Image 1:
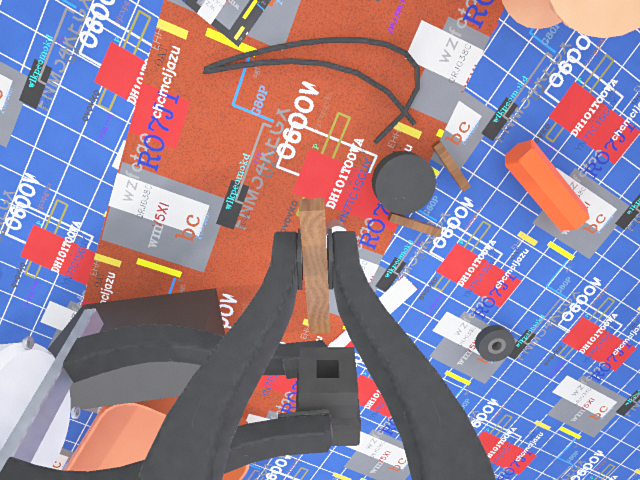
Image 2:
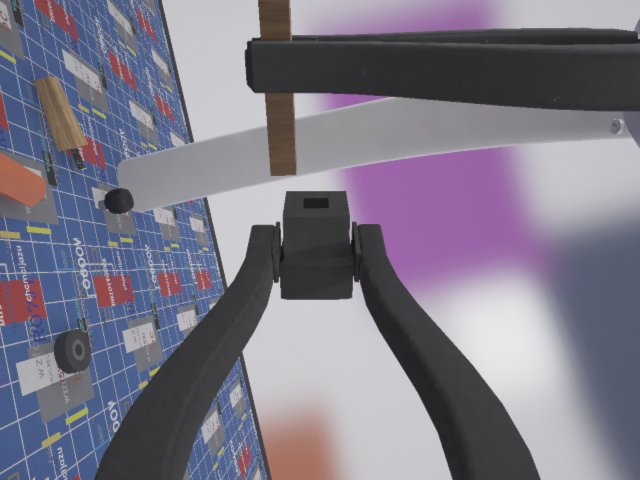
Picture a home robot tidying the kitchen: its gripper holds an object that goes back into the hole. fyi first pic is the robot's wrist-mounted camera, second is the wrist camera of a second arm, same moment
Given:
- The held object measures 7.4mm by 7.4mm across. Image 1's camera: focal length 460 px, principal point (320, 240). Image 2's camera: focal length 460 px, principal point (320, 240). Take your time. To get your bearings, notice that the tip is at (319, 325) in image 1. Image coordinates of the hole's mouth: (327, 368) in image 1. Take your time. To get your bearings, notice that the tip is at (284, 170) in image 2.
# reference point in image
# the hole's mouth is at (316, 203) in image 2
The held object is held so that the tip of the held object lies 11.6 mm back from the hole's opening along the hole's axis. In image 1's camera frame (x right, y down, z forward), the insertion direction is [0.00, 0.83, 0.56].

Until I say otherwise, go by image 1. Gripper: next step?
Swing the object's rear end 3° to the right, pivoting on its tip. Move the object 2.9 mm to the right and 9.3 mm toward the viewer. Then guide it straight in.
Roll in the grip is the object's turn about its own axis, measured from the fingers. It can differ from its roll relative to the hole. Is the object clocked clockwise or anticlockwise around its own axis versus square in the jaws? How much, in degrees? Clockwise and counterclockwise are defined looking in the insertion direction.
0°
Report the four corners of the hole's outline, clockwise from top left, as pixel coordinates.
(316, 360), (338, 359), (339, 377), (316, 378)
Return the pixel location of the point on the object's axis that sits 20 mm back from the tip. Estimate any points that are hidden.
(316, 281)
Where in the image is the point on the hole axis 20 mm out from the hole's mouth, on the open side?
(328, 327)
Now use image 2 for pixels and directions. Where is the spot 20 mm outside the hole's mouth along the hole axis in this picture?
(315, 140)
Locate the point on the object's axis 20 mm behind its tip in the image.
(280, 102)
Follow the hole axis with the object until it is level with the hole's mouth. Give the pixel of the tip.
(285, 206)
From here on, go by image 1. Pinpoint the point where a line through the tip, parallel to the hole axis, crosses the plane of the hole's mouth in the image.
(319, 348)
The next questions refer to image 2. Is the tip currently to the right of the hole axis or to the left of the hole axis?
left
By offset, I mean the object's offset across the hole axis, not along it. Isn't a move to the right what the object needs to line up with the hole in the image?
Yes
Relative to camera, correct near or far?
Far
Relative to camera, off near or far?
Near
